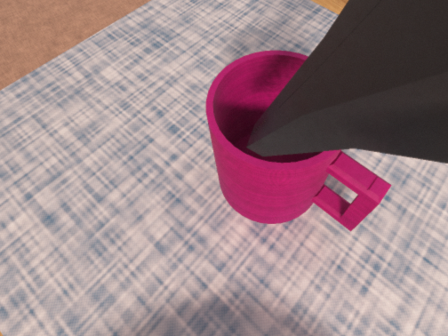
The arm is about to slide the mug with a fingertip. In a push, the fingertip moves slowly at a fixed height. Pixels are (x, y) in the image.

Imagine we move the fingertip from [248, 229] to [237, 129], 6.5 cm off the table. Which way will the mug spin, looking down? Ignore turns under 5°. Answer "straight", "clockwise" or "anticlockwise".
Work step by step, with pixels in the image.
In the image, it goes mostly up.
The center of mass is at [281, 154]. Projected to the push's height, it's at [286, 127].
The push's line passes left of the center of mass.
Pushing up, left of the center of mass, turns it clockwise.
Answer: clockwise
